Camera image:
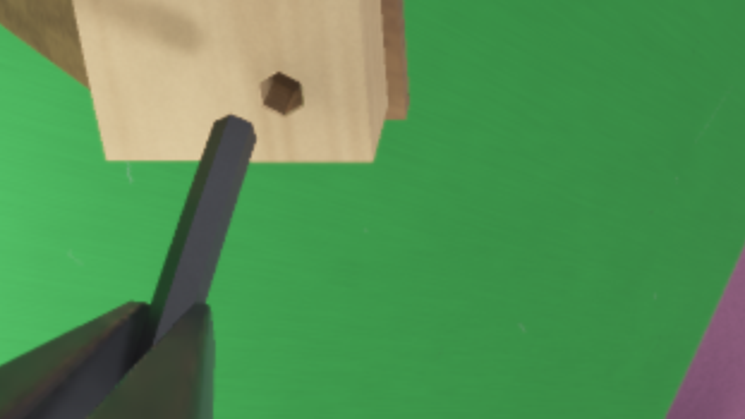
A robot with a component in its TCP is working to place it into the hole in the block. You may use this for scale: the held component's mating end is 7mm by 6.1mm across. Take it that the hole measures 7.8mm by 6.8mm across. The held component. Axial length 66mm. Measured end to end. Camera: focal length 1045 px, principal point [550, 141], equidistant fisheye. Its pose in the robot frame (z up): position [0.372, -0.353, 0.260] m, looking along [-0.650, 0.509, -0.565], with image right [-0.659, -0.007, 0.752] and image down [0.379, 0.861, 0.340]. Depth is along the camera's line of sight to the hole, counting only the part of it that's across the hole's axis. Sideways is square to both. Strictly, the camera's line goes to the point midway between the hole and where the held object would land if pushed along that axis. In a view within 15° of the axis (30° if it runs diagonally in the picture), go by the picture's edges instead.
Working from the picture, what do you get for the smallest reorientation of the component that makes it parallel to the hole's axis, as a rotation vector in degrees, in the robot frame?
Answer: [12, -4, -14]
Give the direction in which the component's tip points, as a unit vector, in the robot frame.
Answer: [-0.76, -0.31, -0.57]
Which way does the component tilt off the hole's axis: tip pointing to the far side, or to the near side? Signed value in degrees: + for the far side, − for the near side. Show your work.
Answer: If it were straight, the component would be seen about 34° from end-on
It's seen about 52° from end-on
Its back end leans 52 - 34 = 18° to the far side, so its tip points to the near side
Answer: -18
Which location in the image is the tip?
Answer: [236, 127]
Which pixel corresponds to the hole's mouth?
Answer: [280, 94]
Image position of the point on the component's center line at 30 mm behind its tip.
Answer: [180, 296]
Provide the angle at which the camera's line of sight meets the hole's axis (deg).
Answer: 31 deg
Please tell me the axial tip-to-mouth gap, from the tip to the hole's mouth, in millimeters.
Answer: 12.7 mm
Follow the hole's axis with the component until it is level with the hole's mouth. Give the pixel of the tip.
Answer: [256, 88]
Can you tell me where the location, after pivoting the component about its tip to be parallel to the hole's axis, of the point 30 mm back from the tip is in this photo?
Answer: [178, 246]
